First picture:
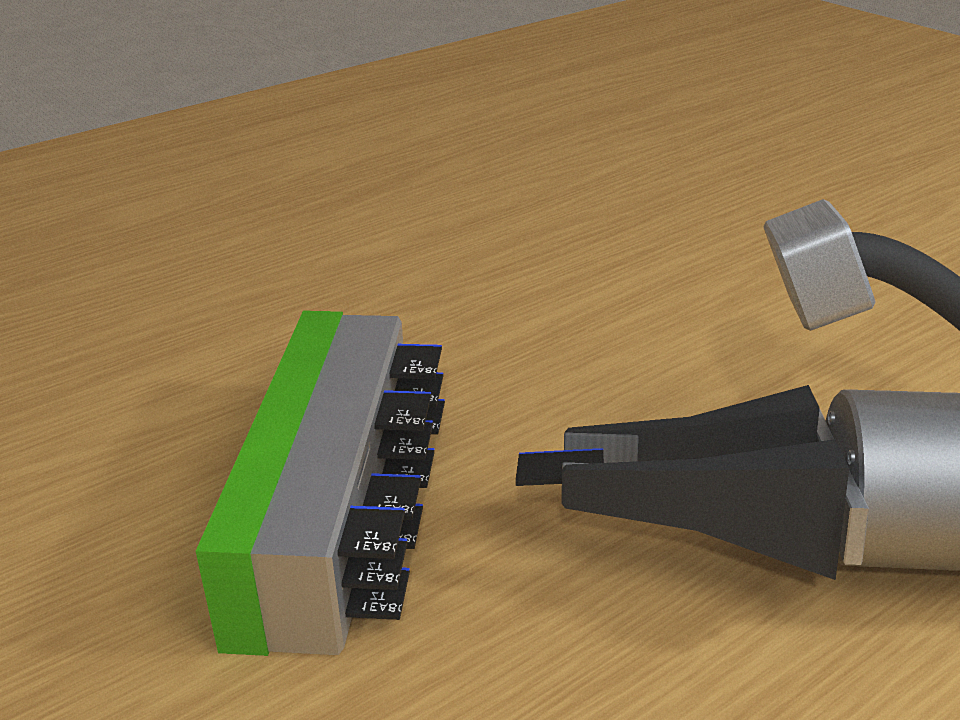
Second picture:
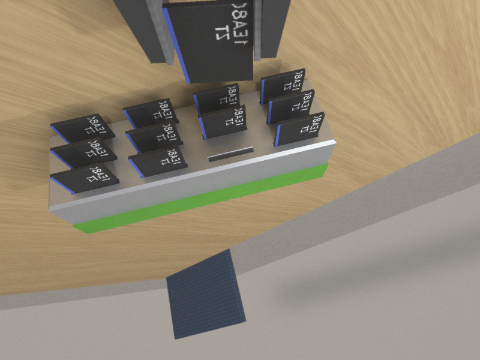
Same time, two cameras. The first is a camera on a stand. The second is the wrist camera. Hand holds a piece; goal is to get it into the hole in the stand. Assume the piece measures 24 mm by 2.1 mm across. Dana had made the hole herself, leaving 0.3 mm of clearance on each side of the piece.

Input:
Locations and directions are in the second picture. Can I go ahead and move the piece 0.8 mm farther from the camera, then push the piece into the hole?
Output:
No. Tilt the piece's back end 5° farther from the camera, pivoting on its leading end. Roll it 12° counterclockwise, as seen from its back end. Then make that move, and push it straight in.
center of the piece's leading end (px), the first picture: (517, 468)
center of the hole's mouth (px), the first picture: (363, 465)
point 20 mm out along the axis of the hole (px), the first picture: (416, 467)
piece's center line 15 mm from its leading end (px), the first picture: (557, 466)
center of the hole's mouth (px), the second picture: (230, 154)
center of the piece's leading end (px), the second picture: (220, 79)
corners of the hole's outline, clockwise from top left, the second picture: (207, 157), (252, 147), (253, 151), (208, 161)
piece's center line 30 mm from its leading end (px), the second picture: (208, 9)
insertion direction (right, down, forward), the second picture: [0.04, 0.40, 0.91]
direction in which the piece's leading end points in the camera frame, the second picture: [0.04, 0.32, 0.95]
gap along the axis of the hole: 57.7 mm
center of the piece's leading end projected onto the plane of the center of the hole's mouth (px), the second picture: (230, 155)
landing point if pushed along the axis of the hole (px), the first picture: (363, 463)
